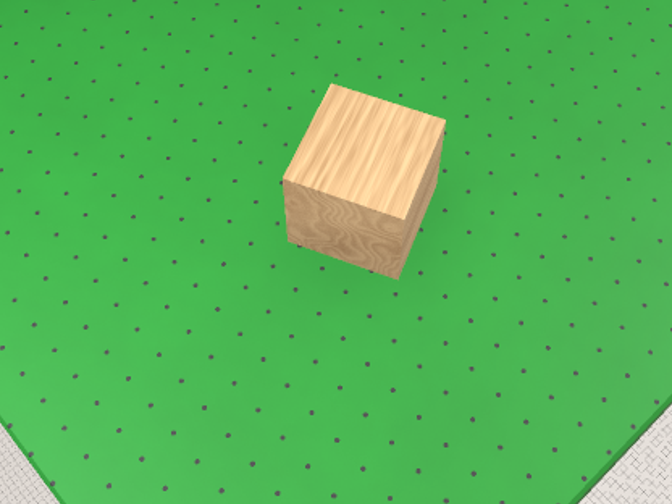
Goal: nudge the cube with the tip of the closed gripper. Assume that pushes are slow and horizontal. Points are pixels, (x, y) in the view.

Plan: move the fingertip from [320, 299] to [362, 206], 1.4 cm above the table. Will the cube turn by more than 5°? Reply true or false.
false
